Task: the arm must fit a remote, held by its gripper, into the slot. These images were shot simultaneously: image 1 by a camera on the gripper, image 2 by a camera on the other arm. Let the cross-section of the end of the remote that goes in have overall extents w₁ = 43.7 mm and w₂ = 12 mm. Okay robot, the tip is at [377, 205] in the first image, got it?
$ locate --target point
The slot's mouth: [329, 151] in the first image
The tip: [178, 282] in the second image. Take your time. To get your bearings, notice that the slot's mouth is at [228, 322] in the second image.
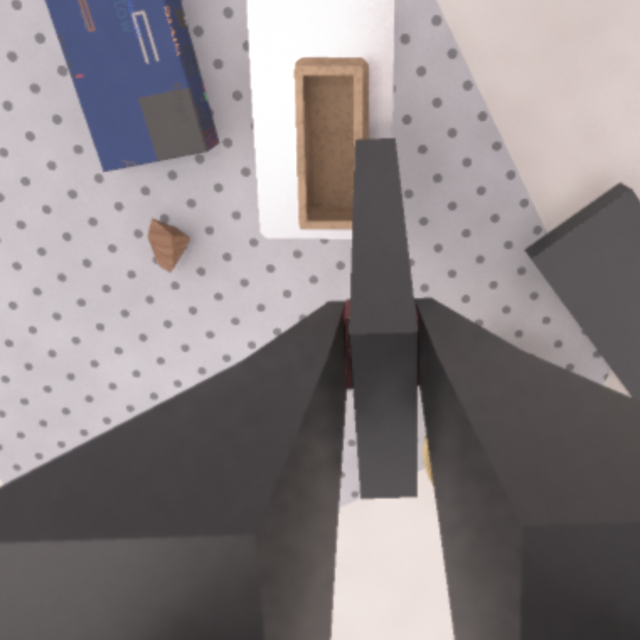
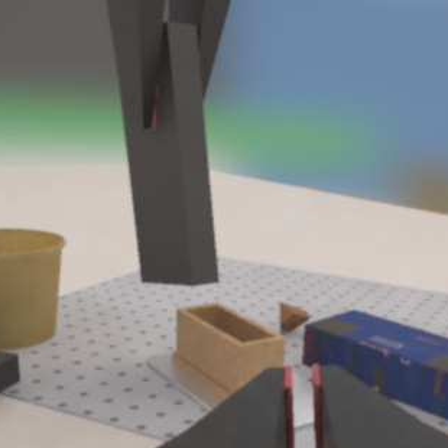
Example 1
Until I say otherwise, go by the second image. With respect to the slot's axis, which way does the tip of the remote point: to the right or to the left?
Right
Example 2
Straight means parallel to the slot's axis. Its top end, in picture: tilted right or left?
left
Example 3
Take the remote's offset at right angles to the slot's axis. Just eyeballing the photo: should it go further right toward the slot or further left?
It should go further right.
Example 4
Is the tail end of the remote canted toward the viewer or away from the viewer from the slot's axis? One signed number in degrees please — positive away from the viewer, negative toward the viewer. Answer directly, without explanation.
+10
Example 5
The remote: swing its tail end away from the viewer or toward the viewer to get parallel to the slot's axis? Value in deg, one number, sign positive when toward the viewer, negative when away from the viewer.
+10
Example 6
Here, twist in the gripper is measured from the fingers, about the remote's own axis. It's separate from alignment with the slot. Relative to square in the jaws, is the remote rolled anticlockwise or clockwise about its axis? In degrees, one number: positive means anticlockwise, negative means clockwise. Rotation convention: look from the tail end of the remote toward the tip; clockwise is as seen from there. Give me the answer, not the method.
0
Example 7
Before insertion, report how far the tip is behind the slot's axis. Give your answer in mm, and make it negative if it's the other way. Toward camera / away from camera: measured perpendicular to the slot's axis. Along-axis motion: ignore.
+4.5
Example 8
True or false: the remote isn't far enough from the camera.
False
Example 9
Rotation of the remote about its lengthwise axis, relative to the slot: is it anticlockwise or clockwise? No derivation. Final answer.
Anticlockwise
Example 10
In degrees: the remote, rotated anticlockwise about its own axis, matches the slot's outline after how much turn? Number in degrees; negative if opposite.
-3
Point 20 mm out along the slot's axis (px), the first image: [325, 162]
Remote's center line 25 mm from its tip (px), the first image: [379, 243]
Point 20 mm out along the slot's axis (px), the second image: [229, 275]
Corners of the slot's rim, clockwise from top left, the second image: [184, 309], [216, 304], [276, 336], [242, 342]
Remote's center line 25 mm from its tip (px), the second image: [172, 221]
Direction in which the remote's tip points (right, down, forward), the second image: [0.07, 0.98, 0.19]
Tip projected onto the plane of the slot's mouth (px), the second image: [178, 317]
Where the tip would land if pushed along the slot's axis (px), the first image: [376, 194]
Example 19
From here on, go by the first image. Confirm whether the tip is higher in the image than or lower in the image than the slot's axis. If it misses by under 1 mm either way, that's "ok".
Lower
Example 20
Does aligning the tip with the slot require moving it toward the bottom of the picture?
No
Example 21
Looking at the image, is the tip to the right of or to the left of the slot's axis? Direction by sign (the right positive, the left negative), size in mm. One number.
+15.7
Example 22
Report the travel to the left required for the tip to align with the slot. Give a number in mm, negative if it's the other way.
+15.7
